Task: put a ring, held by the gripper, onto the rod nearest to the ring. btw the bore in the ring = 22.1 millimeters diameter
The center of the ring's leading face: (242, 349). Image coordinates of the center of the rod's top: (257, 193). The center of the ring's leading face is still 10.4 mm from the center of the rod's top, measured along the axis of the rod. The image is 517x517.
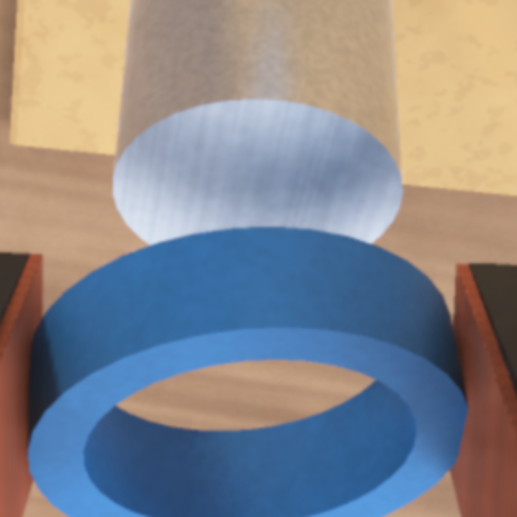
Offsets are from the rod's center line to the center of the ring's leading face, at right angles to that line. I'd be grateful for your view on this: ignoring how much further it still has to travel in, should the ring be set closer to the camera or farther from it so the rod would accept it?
closer
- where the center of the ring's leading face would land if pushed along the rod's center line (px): (245, 226)
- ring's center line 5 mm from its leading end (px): (247, 413)
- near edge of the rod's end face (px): (260, 99)
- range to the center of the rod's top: 11.8 cm
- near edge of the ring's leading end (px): (244, 224)
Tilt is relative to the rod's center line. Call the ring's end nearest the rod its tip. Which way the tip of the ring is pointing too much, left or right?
It points too much to the left.
